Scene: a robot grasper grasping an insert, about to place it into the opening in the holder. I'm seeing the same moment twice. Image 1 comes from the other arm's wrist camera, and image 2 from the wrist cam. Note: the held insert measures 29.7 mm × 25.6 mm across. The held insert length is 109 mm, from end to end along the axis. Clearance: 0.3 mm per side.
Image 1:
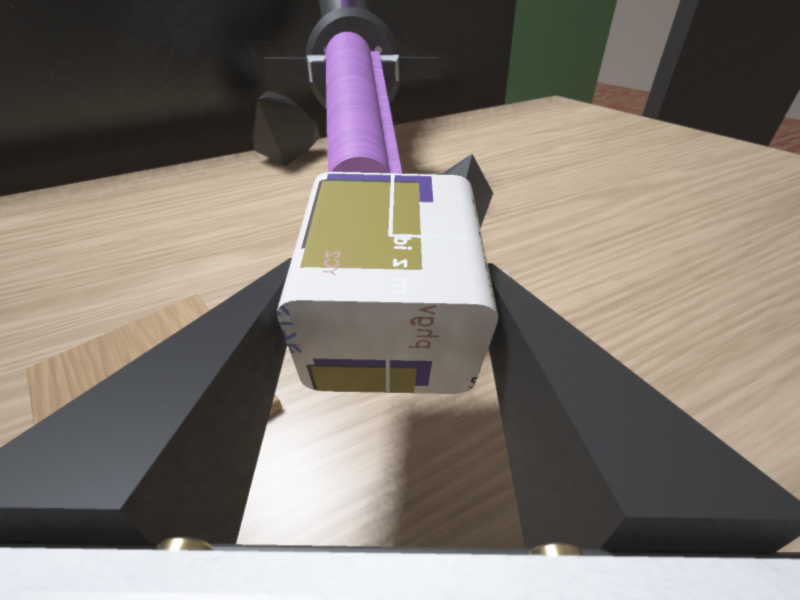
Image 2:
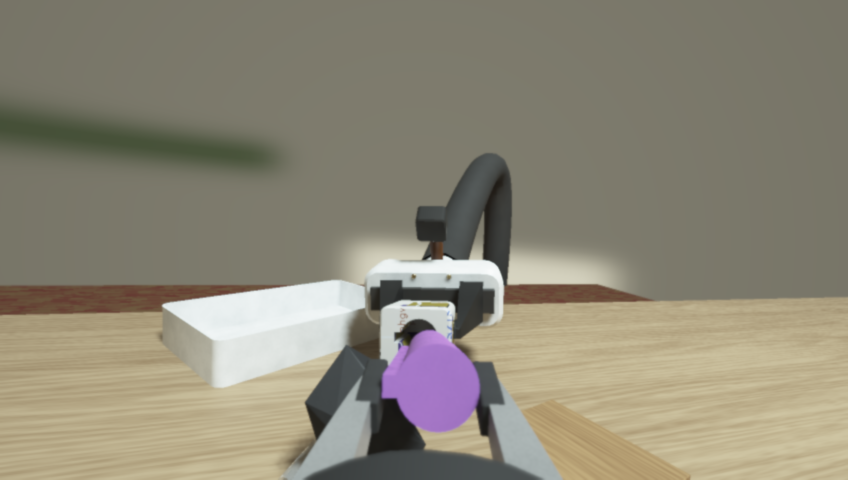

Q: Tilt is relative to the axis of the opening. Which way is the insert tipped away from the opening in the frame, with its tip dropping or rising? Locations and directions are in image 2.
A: dropping
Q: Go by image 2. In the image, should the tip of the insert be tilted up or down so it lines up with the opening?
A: up
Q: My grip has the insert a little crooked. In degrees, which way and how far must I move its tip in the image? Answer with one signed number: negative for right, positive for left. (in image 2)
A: -8°
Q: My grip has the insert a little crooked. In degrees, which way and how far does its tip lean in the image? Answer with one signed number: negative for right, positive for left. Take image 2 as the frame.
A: 8°
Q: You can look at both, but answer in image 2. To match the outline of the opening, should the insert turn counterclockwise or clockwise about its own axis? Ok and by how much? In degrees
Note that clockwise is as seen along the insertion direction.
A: 0°
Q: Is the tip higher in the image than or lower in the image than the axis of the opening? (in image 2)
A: Lower
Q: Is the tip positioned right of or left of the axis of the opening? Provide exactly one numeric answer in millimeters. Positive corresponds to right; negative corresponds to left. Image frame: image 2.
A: 11
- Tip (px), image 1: (360, 184)
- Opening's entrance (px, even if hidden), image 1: (384, 226)
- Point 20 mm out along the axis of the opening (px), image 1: (386, 193)
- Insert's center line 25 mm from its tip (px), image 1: (357, 147)
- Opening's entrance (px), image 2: (418, 338)
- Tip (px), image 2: (429, 352)
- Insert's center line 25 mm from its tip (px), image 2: (430, 357)
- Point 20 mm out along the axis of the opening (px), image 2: (414, 343)
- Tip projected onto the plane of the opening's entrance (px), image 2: (434, 342)
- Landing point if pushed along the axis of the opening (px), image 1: (353, 232)
